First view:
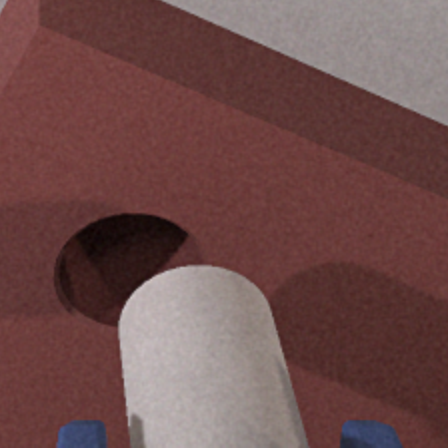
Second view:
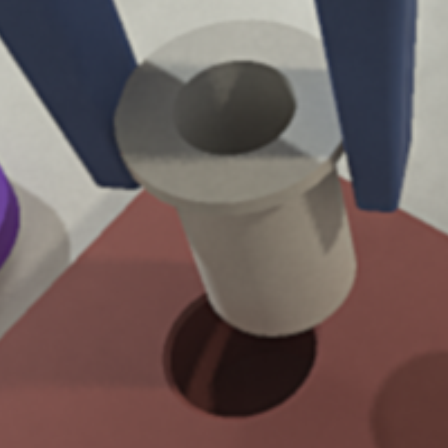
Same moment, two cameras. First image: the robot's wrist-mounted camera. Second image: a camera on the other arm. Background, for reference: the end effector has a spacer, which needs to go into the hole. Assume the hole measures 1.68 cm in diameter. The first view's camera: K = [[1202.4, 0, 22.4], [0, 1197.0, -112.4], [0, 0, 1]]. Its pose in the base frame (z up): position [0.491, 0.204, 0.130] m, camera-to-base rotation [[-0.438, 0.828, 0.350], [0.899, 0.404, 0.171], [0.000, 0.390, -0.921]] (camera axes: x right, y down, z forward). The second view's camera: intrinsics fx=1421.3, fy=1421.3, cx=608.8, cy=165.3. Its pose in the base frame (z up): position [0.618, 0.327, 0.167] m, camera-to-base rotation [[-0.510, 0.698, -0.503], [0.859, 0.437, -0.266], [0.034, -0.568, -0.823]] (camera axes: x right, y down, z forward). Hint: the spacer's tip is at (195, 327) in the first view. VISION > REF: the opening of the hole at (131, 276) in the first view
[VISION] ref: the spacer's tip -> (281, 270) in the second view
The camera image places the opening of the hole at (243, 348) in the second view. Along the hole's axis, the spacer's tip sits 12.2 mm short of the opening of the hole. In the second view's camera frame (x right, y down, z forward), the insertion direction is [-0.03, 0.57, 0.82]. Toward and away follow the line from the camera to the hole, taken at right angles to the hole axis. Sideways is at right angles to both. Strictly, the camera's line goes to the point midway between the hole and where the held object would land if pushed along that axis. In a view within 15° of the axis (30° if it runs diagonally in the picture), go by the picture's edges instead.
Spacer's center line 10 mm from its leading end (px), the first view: (209, 399)
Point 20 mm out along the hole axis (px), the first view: (148, 412)
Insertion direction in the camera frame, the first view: [0.00, -0.39, 0.92]
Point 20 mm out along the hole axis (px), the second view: (208, 259)
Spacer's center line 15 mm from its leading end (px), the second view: (259, 191)
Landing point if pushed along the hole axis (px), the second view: (297, 324)
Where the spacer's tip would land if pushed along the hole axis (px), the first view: (181, 250)
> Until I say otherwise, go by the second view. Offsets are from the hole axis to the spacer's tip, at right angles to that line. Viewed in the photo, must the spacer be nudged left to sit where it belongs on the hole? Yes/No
Yes
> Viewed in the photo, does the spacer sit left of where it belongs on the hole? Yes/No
No
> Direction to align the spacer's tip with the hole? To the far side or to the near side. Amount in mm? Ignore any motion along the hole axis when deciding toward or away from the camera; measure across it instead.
1 mm to the near side
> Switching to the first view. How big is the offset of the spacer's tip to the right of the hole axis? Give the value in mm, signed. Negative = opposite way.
6
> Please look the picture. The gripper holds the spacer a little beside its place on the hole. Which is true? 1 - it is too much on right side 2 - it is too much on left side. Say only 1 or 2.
1
